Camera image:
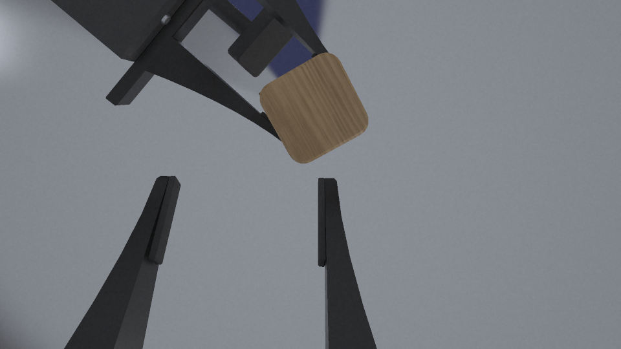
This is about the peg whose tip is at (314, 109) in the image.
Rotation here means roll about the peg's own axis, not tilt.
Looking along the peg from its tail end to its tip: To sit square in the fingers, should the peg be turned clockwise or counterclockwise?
clockwise

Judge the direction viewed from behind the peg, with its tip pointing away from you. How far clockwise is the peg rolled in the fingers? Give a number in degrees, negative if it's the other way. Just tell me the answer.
-19
